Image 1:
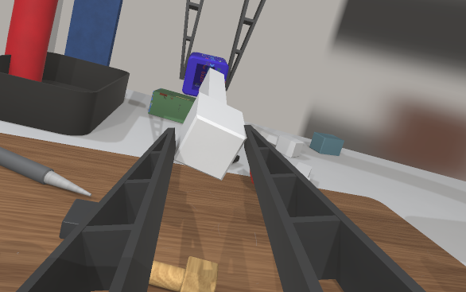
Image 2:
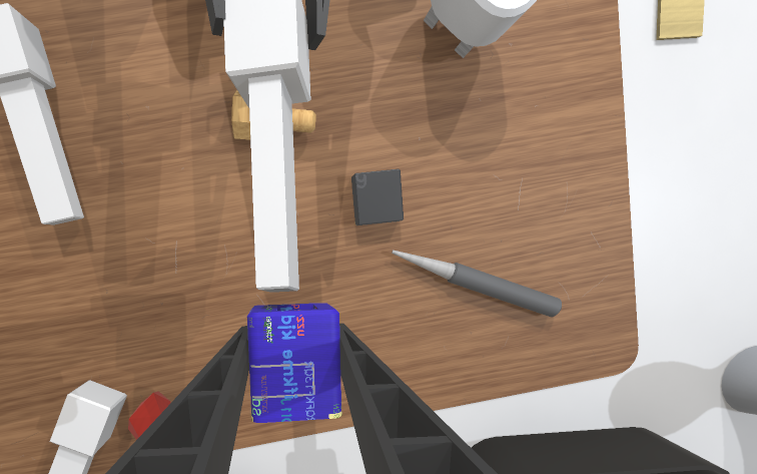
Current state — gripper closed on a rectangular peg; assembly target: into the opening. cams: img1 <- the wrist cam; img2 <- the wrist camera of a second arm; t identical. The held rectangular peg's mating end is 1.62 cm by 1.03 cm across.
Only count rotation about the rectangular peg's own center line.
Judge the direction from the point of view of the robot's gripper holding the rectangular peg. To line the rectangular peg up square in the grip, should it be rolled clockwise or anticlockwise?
anticlockwise

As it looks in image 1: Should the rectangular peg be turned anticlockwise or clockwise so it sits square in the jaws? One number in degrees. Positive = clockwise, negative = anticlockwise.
-28

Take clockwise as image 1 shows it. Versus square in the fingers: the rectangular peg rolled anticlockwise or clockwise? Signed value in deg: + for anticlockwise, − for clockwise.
-28

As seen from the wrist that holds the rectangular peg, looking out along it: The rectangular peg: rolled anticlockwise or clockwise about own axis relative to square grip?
clockwise
